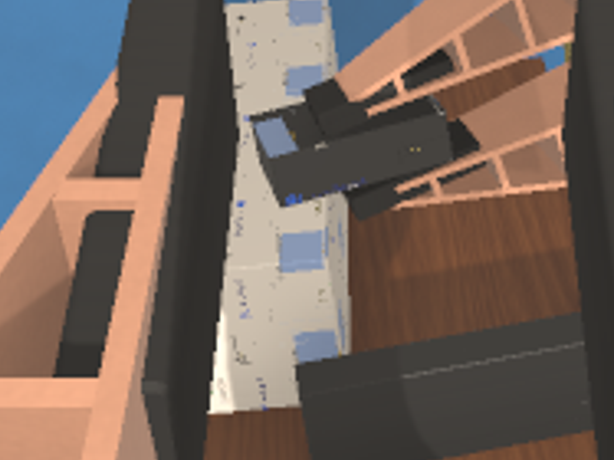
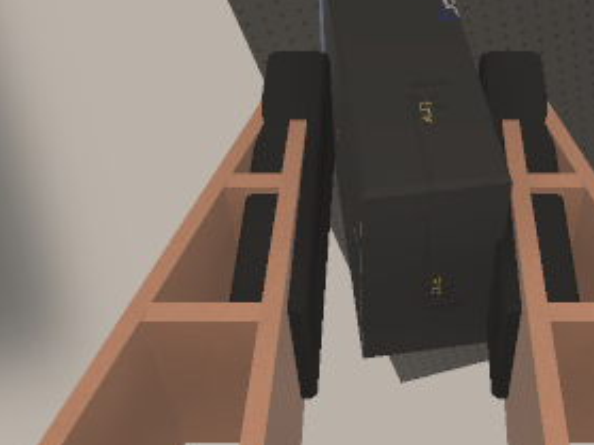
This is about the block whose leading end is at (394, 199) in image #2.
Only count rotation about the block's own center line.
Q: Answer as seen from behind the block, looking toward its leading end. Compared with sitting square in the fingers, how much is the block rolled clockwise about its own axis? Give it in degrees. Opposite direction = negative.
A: -9

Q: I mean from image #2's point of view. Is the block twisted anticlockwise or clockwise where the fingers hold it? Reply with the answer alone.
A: Anticlockwise

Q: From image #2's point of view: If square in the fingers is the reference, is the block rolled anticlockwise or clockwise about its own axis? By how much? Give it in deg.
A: Anticlockwise, 9°

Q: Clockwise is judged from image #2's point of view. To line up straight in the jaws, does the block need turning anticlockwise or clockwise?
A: Clockwise
